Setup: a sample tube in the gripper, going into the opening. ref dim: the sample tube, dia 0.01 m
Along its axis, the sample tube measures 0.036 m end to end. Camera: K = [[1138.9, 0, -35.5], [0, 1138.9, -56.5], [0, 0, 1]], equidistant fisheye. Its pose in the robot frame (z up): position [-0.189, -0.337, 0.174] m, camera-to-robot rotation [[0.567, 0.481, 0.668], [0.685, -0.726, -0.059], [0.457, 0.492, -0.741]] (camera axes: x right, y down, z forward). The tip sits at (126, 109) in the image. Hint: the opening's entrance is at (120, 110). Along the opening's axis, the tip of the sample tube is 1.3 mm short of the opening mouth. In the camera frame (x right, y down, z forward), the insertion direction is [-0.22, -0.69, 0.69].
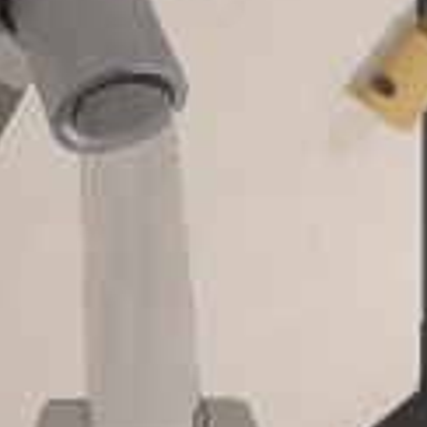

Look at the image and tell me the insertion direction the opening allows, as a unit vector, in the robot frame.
[0.00, 0.31, -0.95]

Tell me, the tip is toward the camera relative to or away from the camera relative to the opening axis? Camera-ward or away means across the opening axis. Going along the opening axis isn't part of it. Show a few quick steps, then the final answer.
Tip at (126, 109), opening at (120, 110)
Gap along the axis ≈ 1.3 mm
Pushed straight in, it lands at (122, 99)
Its miss has a component of 9.4 px toward the camera
Scale that way ≈ 5.23 px/mm
Offset = 9.4 / 5.23 = 1.8 mm
So: toward

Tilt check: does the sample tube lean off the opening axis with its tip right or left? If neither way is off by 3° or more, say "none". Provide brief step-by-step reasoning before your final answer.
Tip at (126, 109)
30 mm back along its center line: (143, 383)
If it were straight, that would be at (226, 369)
The difference has a component of 83.1 px left
At about 11.3 px/mm, that's 83.1 / 11.3 = 7.4 mm
Its rear end leans asin(7.4 / 30) = 14° that way, so its tip points right
So: right

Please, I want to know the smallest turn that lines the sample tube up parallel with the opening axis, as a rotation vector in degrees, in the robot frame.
[-13, 7, 2]

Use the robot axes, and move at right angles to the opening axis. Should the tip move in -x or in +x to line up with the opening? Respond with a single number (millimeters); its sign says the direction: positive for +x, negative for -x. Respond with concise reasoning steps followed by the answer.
Move right ≈ -0.6 mm, along [0.30, 0.91, 0.30]
Move away from the camera ≈ 1.8 mm, along [0.96, -0.28, -0.09]
x: -0.6 × 0.3 + 1.8 × 0.96 = 1.5 mm
So: +1.5

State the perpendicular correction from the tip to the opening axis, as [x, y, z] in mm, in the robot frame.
[1.5, -1.1, -0.3]

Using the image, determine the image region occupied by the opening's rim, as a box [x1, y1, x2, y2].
[69, 76, 170, 142]

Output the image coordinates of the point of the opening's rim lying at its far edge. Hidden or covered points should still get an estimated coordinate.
(130, 136)

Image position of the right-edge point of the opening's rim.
(169, 91)

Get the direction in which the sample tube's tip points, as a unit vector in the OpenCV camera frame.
[0.03, -0.73, 0.69]
